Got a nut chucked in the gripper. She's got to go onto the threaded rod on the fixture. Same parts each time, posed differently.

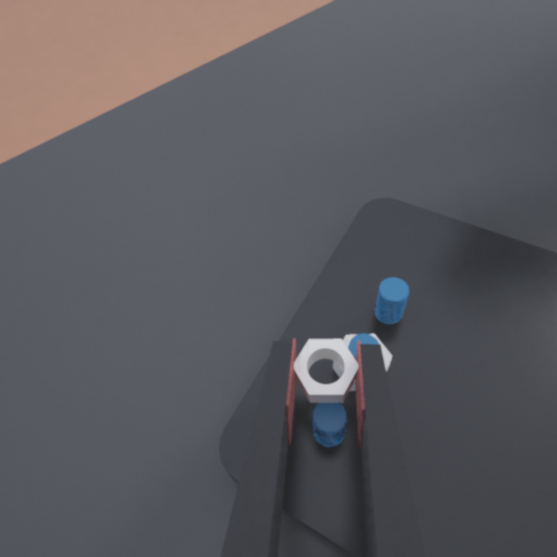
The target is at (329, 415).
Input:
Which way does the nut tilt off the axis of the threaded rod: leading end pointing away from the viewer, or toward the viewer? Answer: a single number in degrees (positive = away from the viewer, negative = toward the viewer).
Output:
+4
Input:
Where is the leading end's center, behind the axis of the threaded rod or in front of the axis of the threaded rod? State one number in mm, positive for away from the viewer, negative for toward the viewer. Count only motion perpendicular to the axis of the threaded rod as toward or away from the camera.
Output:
+11.4
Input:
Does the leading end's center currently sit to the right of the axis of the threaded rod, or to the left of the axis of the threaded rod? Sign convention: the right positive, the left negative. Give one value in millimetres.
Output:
-1.5
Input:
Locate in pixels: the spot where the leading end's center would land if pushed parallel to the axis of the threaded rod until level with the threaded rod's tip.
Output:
(325, 376)
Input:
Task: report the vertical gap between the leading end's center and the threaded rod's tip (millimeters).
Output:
0.7 mm

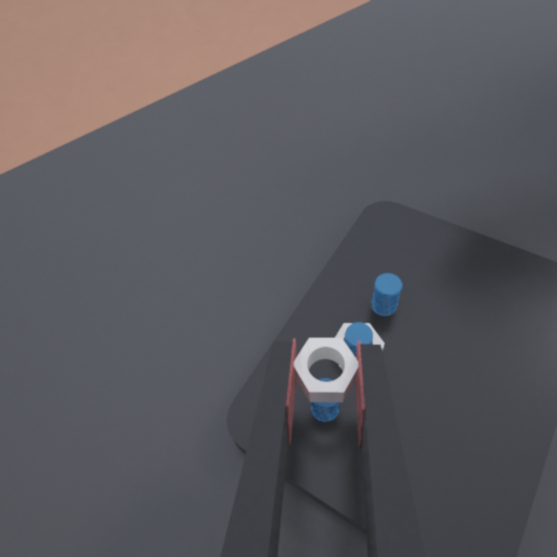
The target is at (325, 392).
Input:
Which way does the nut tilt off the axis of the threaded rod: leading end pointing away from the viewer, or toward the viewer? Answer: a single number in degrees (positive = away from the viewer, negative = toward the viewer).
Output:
0
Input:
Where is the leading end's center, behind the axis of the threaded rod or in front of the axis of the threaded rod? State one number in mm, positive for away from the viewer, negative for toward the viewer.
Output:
0.0
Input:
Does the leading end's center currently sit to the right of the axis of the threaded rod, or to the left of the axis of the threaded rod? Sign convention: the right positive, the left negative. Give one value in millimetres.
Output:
0.0
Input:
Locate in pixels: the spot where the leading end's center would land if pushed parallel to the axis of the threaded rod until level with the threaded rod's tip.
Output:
(325, 392)
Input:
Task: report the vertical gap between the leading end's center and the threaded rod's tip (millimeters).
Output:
13.8 mm

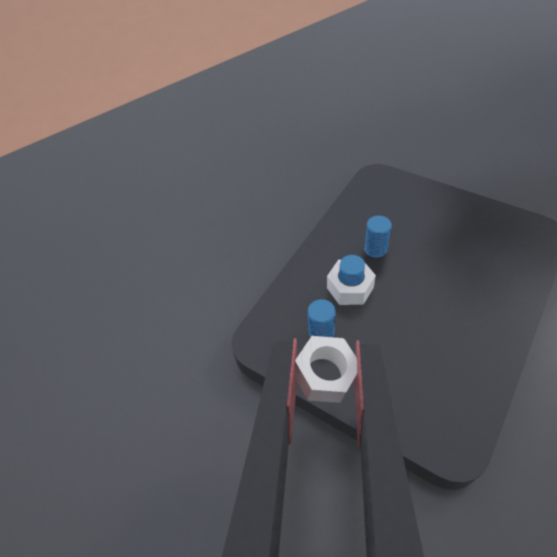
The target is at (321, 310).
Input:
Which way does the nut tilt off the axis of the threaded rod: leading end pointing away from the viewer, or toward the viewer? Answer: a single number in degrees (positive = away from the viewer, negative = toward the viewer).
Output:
+1
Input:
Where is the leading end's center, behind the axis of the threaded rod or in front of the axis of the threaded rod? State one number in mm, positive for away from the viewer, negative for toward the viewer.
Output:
-29.8
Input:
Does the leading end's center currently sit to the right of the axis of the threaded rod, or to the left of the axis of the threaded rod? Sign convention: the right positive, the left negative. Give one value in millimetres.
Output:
+0.7
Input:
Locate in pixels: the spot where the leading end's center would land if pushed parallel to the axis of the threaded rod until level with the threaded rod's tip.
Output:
(323, 390)
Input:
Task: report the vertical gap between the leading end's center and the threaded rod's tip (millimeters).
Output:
11.5 mm

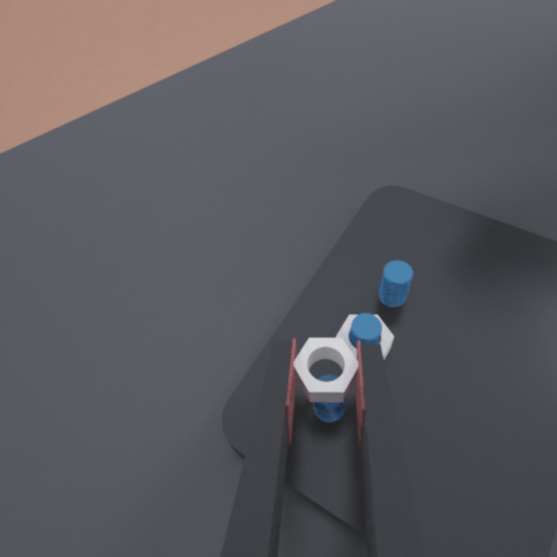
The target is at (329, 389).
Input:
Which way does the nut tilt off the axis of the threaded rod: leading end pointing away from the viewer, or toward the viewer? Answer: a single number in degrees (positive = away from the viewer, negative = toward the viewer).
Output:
0
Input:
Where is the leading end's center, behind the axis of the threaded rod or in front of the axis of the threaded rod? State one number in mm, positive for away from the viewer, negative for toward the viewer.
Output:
+4.0
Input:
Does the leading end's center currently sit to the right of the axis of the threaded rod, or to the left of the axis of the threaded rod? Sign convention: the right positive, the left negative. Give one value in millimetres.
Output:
-1.3
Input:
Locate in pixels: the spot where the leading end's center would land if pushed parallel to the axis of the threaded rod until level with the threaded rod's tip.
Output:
(325, 375)
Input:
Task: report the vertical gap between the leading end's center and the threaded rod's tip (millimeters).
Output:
0.2 mm
